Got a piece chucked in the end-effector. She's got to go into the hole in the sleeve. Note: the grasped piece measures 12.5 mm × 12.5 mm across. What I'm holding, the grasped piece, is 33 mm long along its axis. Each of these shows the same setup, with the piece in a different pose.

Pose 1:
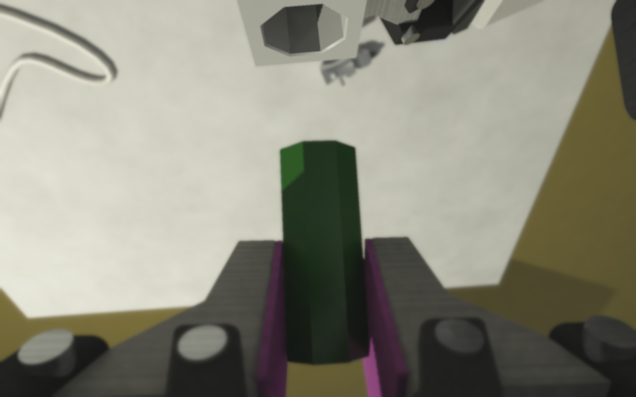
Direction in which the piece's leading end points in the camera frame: [-0.05, -0.98, 0.19]

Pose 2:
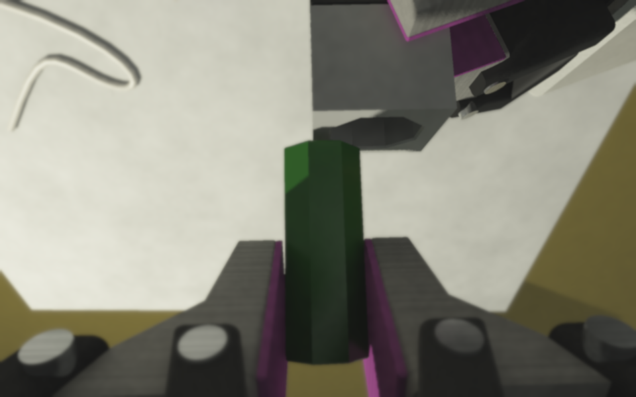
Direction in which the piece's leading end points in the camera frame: [-0.02, -0.98, 0.19]

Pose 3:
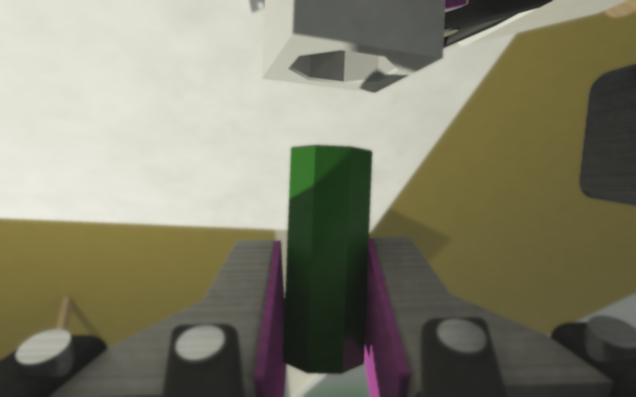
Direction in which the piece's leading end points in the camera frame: [0.04, -1.00, -0.01]

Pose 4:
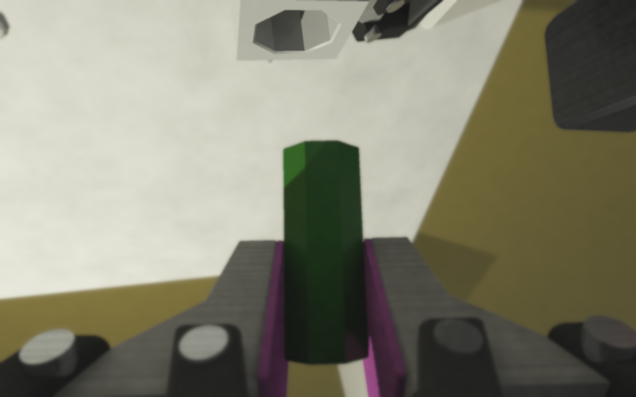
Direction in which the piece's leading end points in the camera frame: [-0.02, -0.98, 0.19]

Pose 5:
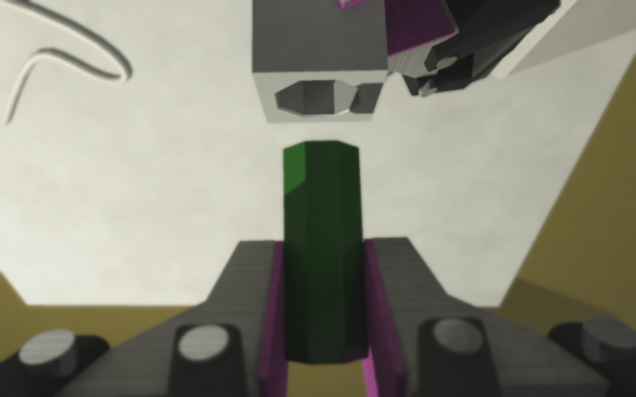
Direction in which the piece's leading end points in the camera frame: [-0.02, -0.98, 0.19]

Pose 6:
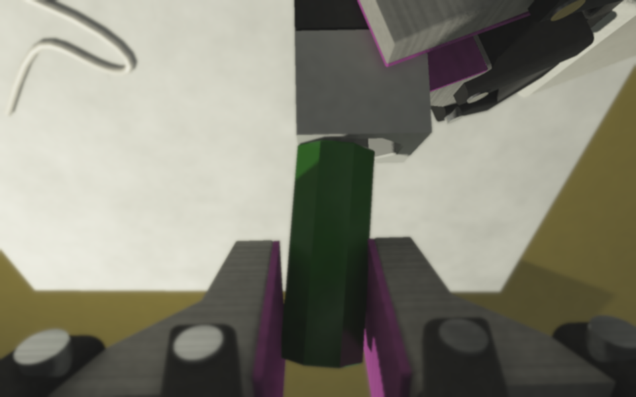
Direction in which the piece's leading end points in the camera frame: [0.07, -0.99, 0.14]

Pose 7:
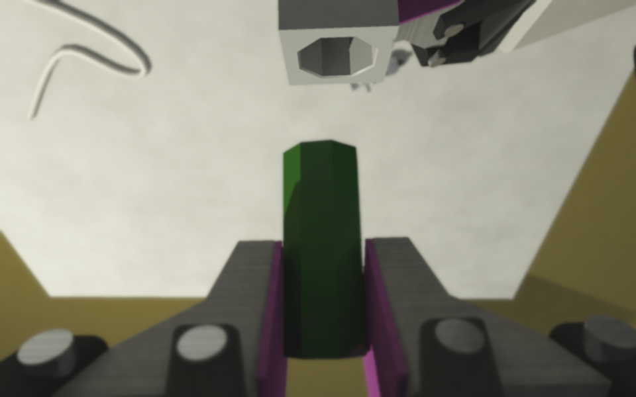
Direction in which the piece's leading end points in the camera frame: [-0.02, -0.96, 0.27]
